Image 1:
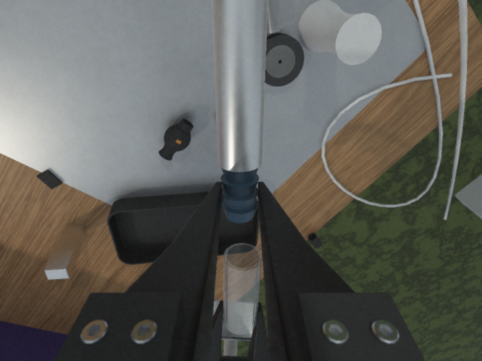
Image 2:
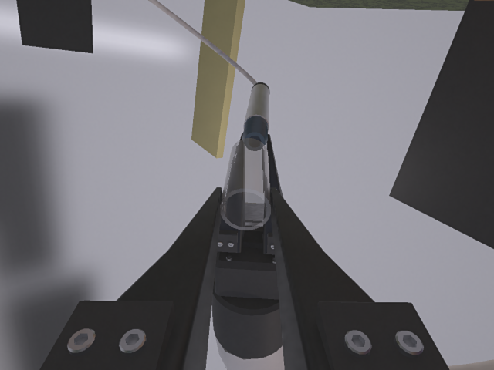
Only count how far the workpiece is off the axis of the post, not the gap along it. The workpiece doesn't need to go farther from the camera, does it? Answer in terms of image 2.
Yes, it does.

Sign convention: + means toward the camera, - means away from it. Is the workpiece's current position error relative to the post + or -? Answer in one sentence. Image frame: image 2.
The error is +.

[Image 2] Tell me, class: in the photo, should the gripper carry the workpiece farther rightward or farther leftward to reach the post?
It should carry it farther rightward.

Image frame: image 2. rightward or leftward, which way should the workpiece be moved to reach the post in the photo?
rightward

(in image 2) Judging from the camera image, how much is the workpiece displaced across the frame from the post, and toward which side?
2 mm toward the left

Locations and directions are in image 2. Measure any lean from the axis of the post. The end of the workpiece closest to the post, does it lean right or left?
It leans left.

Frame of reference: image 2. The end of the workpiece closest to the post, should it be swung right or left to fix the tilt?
It should be swung right.
